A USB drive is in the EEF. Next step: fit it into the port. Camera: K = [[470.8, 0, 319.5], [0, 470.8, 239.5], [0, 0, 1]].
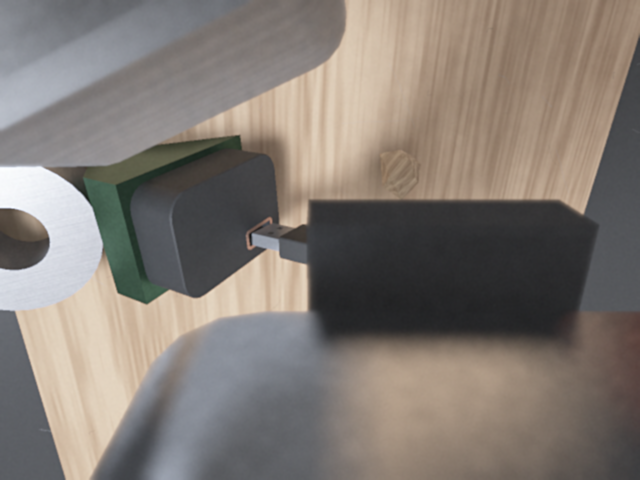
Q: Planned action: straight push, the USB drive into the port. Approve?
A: Not yet. Twist the USB drive 6 degrees anticlockwise, as seen from its back end. Then push it straight in.

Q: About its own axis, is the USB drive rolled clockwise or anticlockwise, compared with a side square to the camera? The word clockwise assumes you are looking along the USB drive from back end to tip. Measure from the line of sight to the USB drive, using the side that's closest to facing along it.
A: Anticlockwise
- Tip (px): x=262, y=233
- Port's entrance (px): x=260, y=233
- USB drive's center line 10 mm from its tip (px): x=286, y=239
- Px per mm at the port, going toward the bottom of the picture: 2.8
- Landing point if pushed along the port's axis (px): x=260, y=233
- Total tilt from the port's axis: 1 degree
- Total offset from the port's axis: 0.1 mm
